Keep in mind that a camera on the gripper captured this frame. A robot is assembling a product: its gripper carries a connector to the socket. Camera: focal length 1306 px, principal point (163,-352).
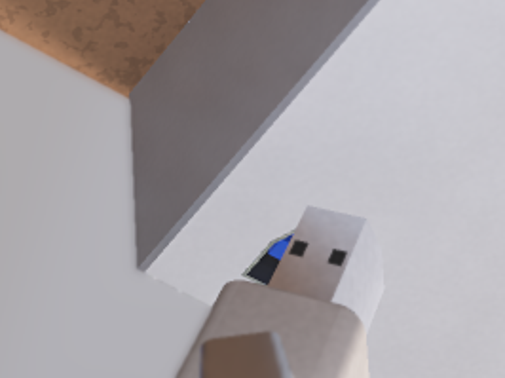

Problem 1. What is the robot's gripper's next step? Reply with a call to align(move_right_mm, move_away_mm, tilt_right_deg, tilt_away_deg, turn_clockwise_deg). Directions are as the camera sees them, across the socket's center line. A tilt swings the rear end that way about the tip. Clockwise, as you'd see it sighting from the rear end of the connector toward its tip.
align(-4.0, 9.9, 27, 8, 42)
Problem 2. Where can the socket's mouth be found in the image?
(301,266)
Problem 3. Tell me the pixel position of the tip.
(340,243)
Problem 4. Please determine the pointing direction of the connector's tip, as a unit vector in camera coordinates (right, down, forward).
[0.42, -0.28, 0.86]
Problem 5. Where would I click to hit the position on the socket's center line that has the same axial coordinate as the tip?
(314,331)
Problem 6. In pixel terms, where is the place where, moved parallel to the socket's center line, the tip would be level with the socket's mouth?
(325,181)
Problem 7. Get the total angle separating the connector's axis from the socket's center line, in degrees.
28°
